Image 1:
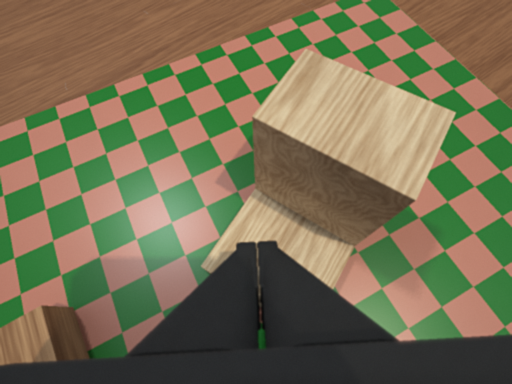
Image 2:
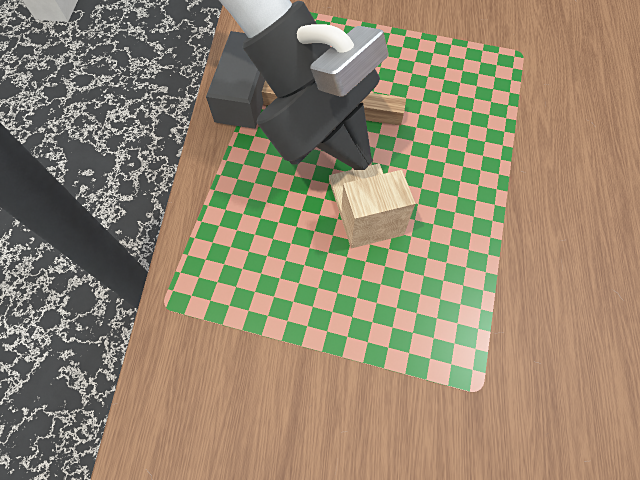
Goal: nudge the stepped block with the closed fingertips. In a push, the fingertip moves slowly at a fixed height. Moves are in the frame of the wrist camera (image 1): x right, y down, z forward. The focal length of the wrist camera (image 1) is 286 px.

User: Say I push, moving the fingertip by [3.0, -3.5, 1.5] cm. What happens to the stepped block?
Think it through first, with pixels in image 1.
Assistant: The push goes from [257, 260] to [324, 173].
In image 1, it goes mostly up.
The center of mass is at [322, 179]. Projected to the push's height, it's at [324, 174].
The push's line passes through the center of mass.
Pushing up, through the center of mass, slides it with almost no turn.
Answer: It slides along with almost no turn.
